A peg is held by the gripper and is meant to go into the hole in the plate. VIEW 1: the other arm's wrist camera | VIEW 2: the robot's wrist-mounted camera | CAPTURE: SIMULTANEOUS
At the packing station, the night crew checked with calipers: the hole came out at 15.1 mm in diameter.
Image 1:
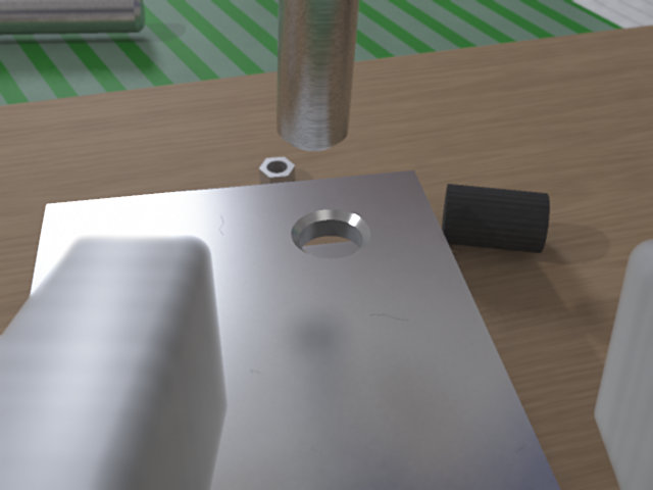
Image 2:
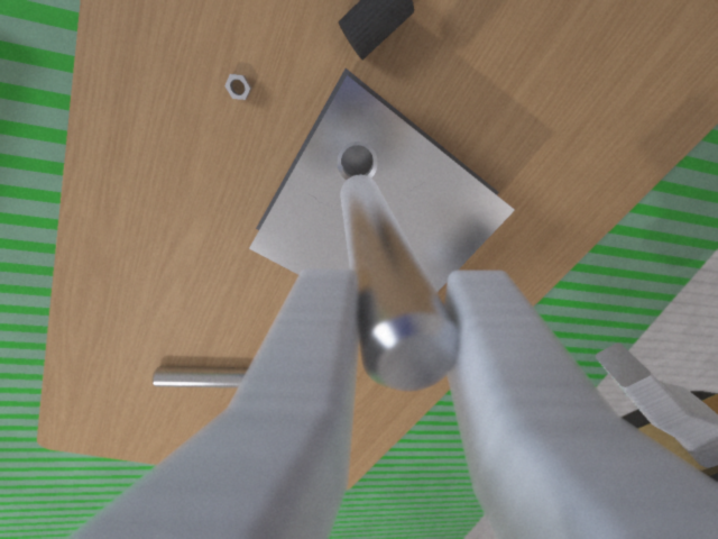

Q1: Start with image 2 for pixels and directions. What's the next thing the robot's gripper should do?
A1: Swing the peg's back end 3° left, pivoting on its tip. Move the peg 5.5 mm up in the image. Then guide it straight in.
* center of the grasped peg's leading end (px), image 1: (312, 136)
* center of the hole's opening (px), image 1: (330, 233)
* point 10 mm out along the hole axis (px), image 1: (330, 198)
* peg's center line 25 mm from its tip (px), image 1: (317, 22)
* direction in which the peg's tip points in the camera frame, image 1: [-0.06, 0.76, 0.65]
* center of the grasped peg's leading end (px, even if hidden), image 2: (359, 193)
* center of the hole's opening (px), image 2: (357, 163)
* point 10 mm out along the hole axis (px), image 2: (358, 168)
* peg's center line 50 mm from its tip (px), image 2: (376, 246)
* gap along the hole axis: 28.3 mm
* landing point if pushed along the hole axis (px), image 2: (357, 175)
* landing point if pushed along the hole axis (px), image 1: (313, 243)
